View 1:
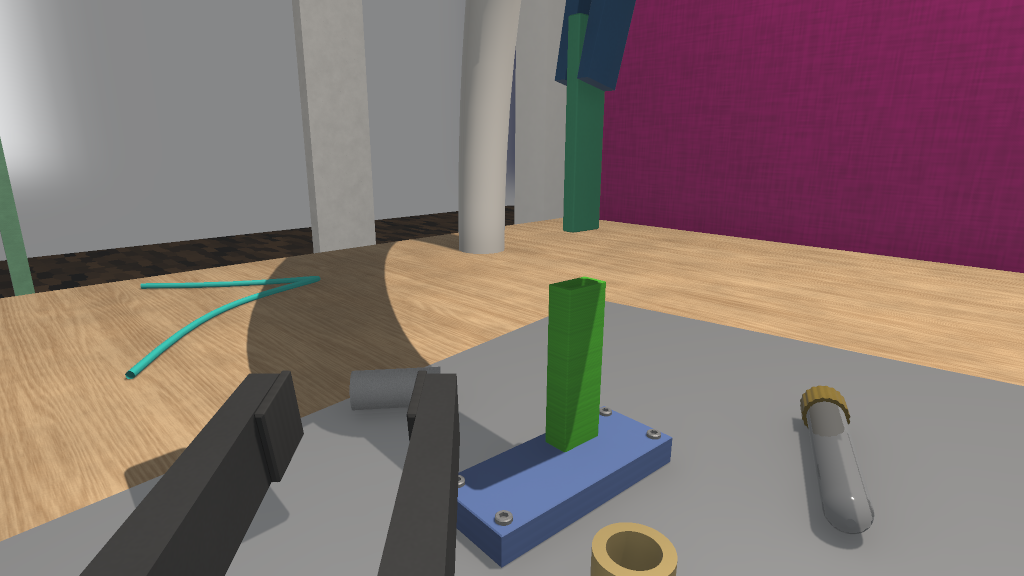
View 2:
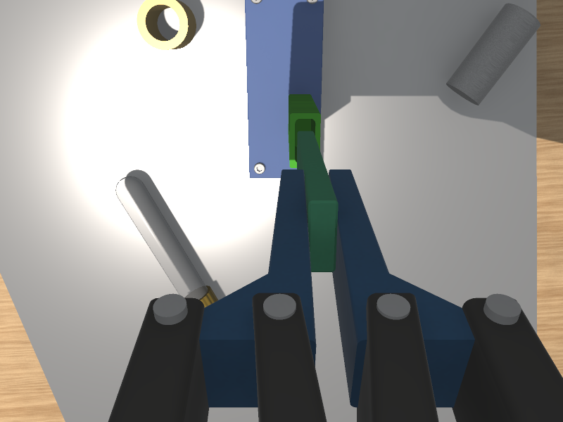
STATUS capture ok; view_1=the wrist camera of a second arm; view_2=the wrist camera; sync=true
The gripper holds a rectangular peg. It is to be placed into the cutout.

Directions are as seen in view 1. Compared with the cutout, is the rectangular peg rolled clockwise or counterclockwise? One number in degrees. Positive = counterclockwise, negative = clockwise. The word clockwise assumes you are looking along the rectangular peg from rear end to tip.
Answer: 0
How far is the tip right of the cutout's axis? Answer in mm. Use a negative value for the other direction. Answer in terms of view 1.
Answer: 0
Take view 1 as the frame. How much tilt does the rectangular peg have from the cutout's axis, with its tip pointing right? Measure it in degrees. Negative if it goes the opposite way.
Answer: 0
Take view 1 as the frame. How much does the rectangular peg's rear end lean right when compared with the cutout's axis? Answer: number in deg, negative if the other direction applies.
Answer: 0
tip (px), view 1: (581, 230)
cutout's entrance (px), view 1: (577, 283)
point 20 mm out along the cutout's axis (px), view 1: (579, 231)
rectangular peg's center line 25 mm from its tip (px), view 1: (583, 161)
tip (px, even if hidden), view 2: (305, 152)
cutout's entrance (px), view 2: (305, 141)
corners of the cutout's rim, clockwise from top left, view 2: (295, 118), (315, 118), (314, 163), (294, 163)
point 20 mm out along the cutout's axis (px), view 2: (307, 153)
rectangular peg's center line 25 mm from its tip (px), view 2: (309, 172)
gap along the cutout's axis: 21 mm
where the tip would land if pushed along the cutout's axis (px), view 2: (303, 140)
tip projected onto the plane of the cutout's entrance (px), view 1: (578, 283)
